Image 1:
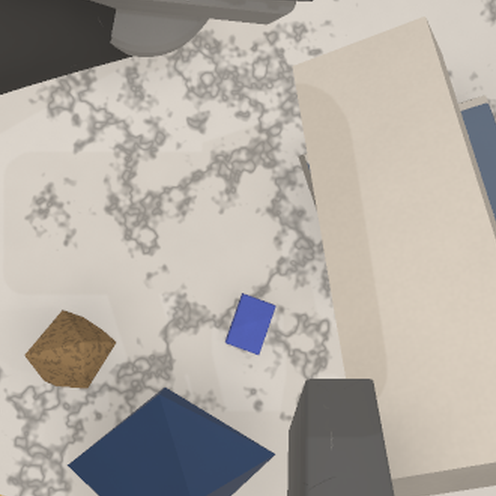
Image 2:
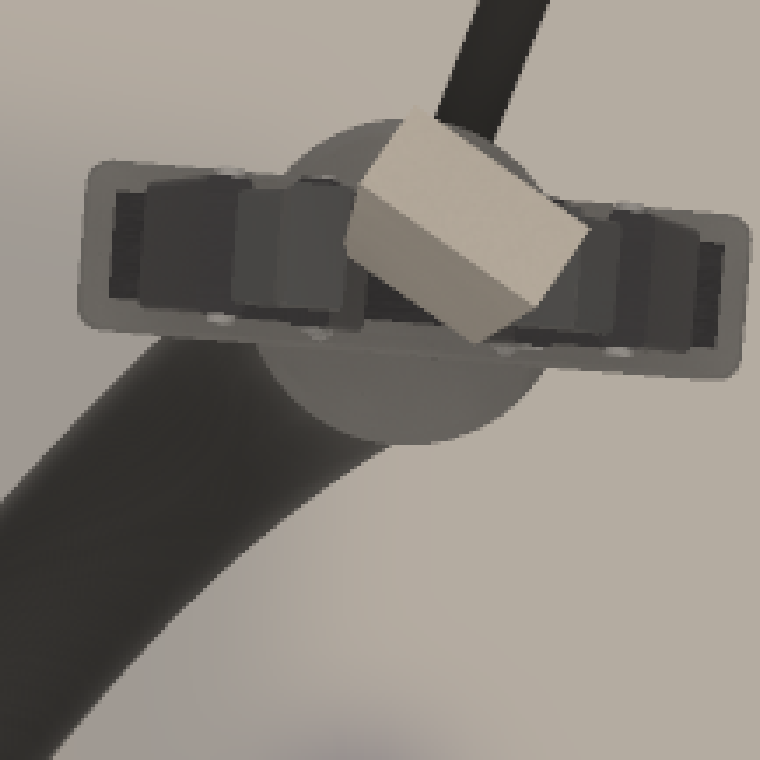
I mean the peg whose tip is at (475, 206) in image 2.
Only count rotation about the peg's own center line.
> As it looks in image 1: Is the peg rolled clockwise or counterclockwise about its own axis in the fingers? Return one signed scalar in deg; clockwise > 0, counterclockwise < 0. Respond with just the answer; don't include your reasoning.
-30
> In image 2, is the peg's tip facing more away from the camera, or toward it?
toward
